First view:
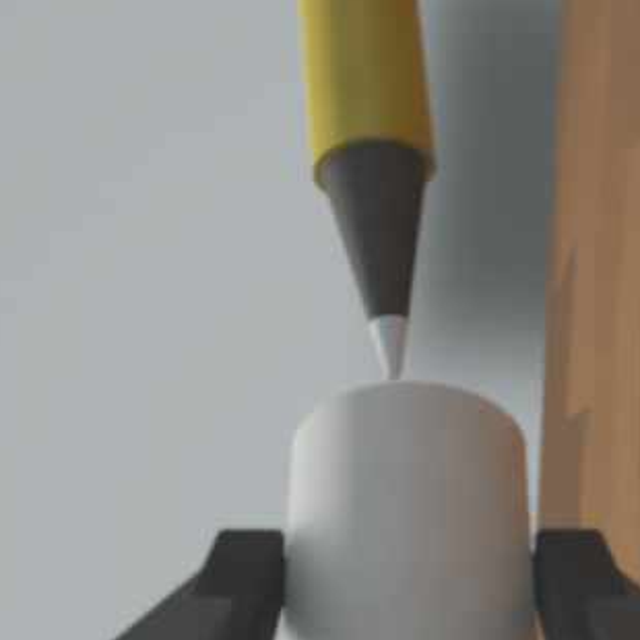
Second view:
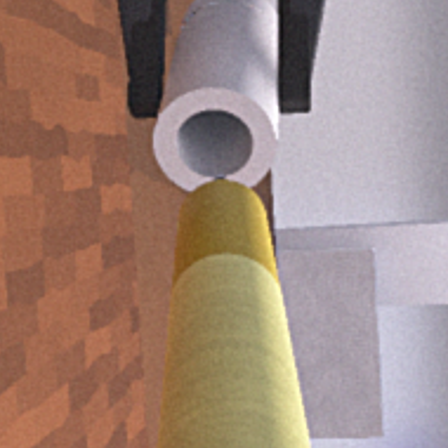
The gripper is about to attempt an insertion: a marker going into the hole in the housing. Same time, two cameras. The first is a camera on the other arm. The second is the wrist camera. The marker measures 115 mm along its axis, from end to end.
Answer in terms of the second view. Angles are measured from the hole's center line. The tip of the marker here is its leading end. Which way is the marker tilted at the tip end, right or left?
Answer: Left
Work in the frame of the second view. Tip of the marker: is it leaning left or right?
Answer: Left.
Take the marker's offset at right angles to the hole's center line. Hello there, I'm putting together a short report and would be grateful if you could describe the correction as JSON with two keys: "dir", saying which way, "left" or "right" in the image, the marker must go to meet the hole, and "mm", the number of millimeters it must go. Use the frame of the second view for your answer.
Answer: {"dir": "left", "mm": 1.8}
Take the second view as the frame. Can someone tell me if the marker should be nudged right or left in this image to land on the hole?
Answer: It should be nudged left.
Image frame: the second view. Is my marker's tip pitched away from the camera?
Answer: Yes.
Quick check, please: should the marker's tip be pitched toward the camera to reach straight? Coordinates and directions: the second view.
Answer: Yes
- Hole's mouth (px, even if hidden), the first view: (409, 454)
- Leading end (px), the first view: (393, 377)
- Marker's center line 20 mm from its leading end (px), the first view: (377, 206)
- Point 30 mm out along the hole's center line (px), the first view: (409, 231)
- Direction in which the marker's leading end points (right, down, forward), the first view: [0.09, 0.96, -0.28]
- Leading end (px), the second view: (219, 179)
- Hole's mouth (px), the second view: (214, 144)
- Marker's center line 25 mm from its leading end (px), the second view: (222, 223)
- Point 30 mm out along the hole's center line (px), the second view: (201, 235)
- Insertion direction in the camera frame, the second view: [0.14, -0.58, 0.80]
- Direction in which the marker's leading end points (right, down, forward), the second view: [0.08, -0.35, 0.93]
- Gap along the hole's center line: 10.5 mm
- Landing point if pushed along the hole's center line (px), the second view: (223, 149)
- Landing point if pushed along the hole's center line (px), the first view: (393, 461)
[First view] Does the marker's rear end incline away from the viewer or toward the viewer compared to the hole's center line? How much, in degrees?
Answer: Toward, 15°
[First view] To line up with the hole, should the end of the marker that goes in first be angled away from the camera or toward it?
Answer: toward
